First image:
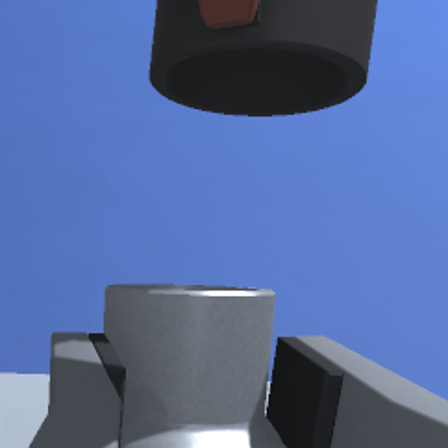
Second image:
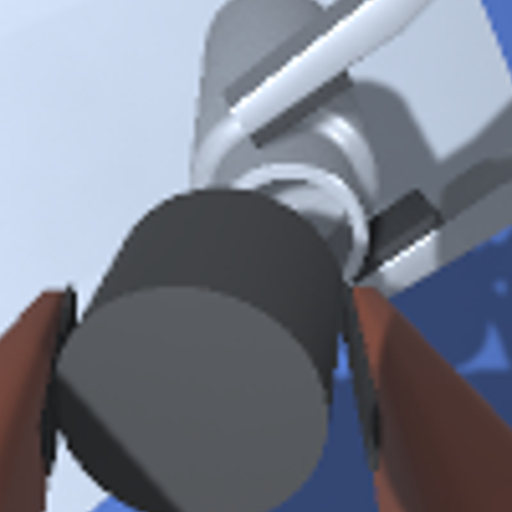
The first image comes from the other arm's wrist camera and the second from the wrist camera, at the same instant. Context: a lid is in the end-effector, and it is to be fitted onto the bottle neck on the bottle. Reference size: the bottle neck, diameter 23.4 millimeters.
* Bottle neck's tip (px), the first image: (189, 287)
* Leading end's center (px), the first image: (254, 84)
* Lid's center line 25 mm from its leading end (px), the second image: (192, 399)
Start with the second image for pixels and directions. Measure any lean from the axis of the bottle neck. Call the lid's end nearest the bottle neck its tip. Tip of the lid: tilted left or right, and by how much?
Right by 7.8°
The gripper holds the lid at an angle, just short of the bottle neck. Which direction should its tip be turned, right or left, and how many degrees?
Left, 7.8 degrees
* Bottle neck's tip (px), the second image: (287, 240)
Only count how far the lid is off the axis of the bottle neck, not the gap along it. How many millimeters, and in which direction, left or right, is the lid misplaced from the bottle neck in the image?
8 mm, left
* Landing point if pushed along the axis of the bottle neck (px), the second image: (230, 211)
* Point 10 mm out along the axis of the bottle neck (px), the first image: (194, 213)
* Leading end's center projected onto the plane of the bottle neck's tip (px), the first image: (237, 287)
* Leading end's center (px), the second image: (227, 296)
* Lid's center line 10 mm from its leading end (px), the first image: (263, 7)
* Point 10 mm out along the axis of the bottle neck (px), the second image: (290, 269)
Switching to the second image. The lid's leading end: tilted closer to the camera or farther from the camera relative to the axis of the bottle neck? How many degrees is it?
Farther, 0.5°
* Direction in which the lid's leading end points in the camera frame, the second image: [0.17, -0.41, 0.90]
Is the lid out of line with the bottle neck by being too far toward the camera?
Yes
